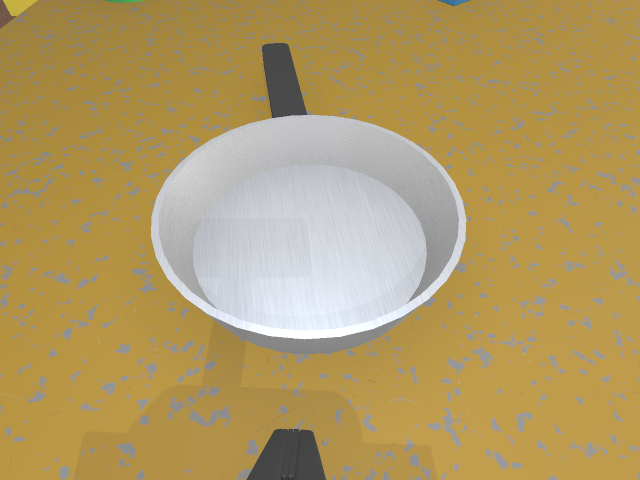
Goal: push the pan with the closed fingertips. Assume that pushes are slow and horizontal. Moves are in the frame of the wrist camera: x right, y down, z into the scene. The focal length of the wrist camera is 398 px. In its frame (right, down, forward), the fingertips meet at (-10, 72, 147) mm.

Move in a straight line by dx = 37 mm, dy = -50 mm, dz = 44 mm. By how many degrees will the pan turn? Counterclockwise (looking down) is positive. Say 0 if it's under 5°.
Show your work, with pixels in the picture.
The push goes from (293, 433) to (376, 284).
In the picture, it goes mostly up.
The center of mass is at (307, 216).
The push's line passes right of the center of mass.
Pushing up, right of the center of mass, turns it counterclockwise.
Answer: 16

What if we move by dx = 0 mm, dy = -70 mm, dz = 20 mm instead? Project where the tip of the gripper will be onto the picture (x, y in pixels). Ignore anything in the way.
(296, 243)

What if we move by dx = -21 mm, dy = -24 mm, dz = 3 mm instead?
(240, 367)

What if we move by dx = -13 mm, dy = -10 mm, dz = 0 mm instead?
(257, 407)
